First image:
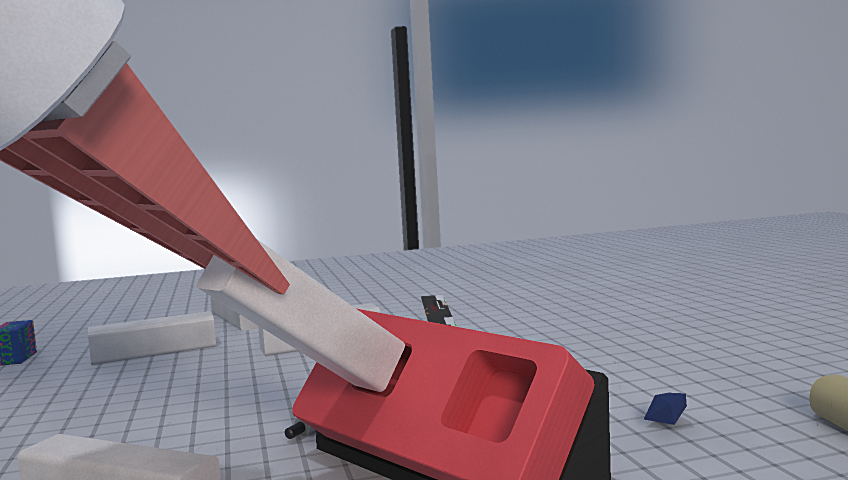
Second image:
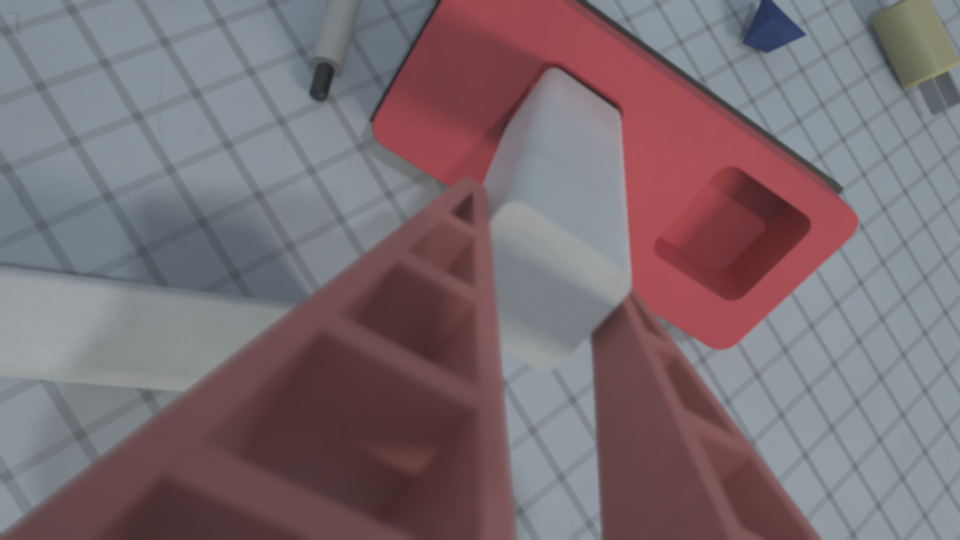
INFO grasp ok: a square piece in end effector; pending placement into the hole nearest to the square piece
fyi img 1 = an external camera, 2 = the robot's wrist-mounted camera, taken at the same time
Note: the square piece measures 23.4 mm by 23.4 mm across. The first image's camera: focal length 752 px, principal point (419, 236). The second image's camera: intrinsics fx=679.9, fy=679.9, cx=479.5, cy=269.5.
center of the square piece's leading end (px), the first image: (378, 363)
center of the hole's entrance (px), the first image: (381, 366)
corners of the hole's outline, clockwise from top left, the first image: (375, 338), (412, 346), (387, 396), (351, 385)
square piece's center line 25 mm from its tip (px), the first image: (337, 337)
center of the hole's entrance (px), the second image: (560, 123)
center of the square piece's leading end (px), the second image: (561, 126)
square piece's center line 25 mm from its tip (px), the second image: (555, 159)
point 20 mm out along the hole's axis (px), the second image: (563, 148)
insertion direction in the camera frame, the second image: [0.07, -0.50, 0.87]
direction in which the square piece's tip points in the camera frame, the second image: [0.16, -0.48, 0.86]
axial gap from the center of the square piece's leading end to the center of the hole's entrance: 2.6 mm
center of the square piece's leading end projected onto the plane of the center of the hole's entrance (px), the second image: (561, 123)
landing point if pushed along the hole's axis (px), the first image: (382, 366)

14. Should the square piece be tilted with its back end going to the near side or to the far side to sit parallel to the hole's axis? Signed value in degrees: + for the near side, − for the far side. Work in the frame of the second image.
-1.5

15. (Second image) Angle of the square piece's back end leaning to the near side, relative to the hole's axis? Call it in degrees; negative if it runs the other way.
1.5
